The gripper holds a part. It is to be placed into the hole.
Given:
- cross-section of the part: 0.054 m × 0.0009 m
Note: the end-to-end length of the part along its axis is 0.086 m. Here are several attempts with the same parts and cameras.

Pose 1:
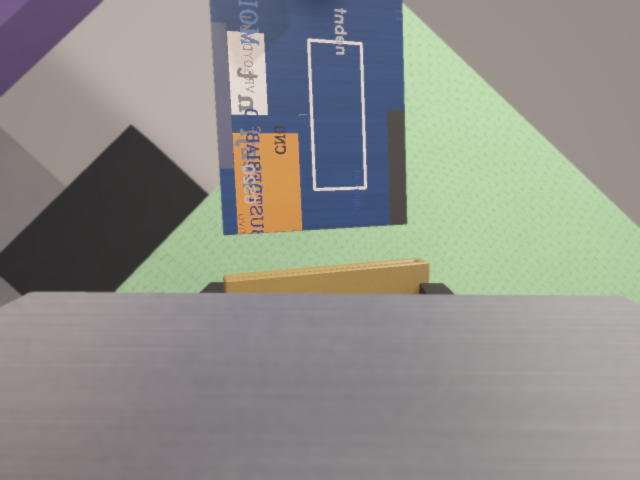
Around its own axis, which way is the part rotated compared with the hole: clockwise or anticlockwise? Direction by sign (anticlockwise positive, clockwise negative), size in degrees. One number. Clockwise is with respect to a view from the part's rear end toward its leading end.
-2

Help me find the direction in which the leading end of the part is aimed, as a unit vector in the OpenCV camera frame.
[0.04, 1.00, 0.09]

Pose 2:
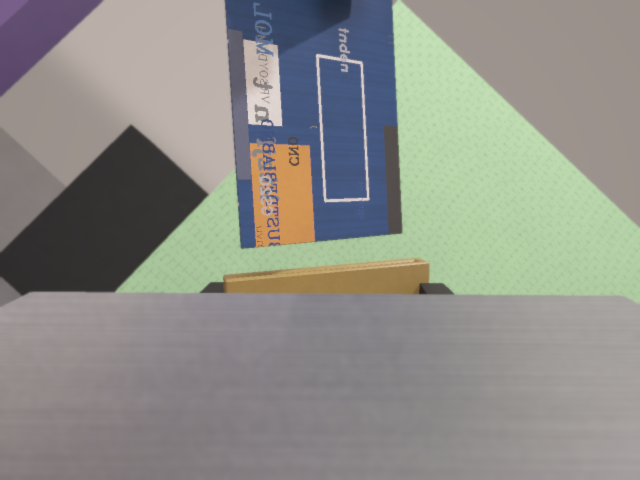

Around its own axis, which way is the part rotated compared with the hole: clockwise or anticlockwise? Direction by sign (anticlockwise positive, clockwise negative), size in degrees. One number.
14

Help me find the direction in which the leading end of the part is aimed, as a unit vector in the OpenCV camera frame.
[0.05, 1.00, 0.05]

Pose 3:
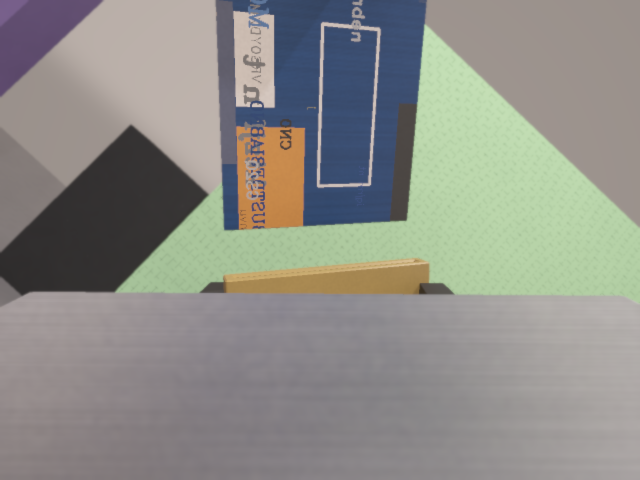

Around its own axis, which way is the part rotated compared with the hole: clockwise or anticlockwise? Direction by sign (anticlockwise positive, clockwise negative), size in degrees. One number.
0

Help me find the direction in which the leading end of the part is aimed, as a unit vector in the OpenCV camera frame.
[-0.03, 0.96, 0.29]

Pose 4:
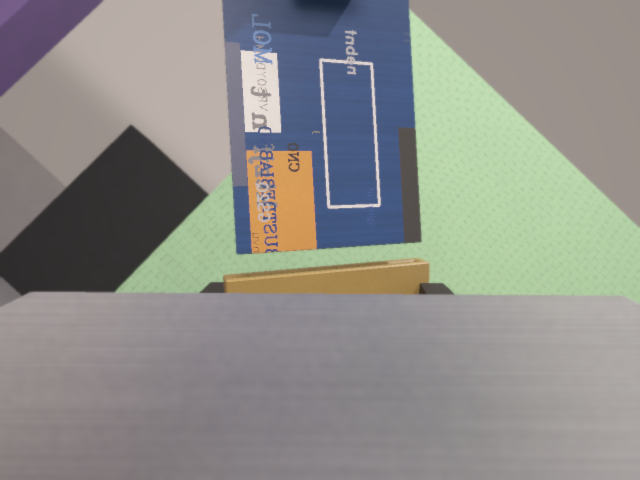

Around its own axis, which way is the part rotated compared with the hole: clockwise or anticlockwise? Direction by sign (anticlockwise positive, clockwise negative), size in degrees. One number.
0

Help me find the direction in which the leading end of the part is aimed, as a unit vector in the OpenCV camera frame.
[0.06, 1.00, 0.00]

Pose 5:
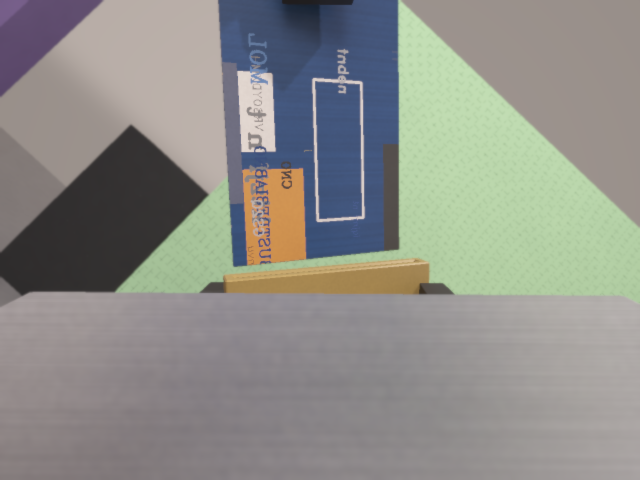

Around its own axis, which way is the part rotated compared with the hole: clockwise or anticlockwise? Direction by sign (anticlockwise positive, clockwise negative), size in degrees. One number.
5

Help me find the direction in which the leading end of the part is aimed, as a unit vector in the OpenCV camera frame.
[0.03, 0.99, 0.13]

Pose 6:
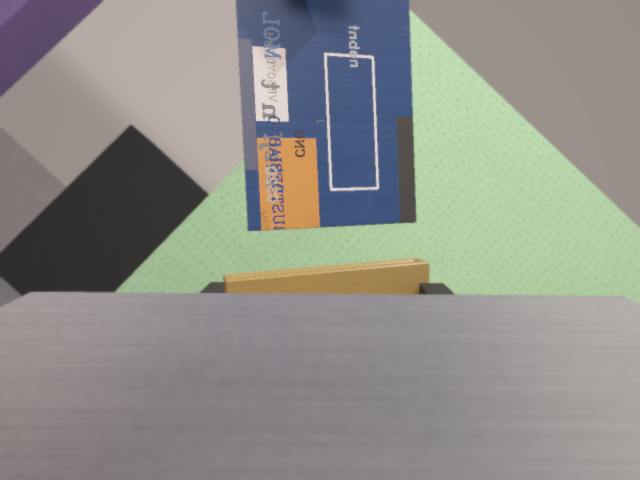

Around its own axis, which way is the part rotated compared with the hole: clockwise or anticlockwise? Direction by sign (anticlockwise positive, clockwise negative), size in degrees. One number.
-2

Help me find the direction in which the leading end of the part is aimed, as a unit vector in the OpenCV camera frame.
[0.04, 1.00, 0.05]

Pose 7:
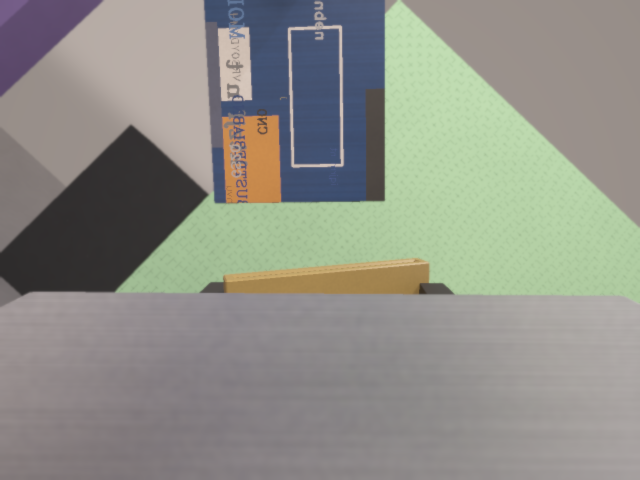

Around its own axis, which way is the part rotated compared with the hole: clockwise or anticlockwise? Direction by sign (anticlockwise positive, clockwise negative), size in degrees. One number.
-22

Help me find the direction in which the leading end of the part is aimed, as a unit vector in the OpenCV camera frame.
[0.02, 0.99, 0.14]

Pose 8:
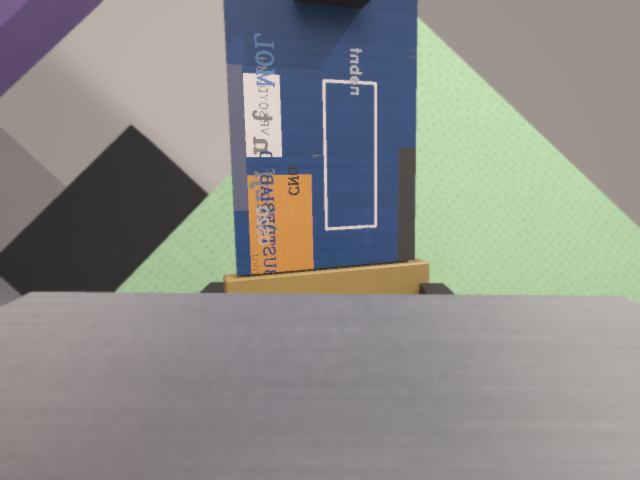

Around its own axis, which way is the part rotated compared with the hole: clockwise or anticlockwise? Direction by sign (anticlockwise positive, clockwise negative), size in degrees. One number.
0

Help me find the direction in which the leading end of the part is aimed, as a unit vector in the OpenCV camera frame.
[0.02, 0.99, 0.14]
